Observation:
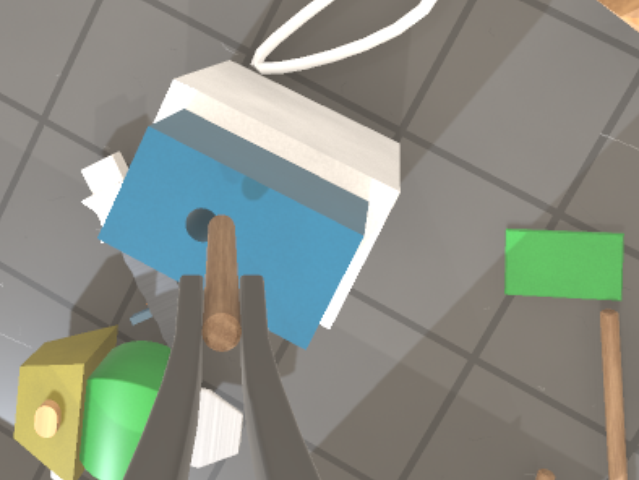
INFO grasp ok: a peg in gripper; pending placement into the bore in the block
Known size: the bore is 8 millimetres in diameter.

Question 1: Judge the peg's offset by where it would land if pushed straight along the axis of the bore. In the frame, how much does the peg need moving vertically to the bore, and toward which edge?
1.5 mm, toward the bottom edge

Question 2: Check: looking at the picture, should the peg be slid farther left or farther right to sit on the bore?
Farther left

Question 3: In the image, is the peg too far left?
No

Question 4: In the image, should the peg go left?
Yes

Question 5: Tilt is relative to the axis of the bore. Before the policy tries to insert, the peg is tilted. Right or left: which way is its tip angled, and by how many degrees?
Left, 11 degrees

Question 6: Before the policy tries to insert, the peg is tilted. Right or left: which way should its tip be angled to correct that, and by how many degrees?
Right, 11 degrees

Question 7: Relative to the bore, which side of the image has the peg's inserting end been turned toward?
Left
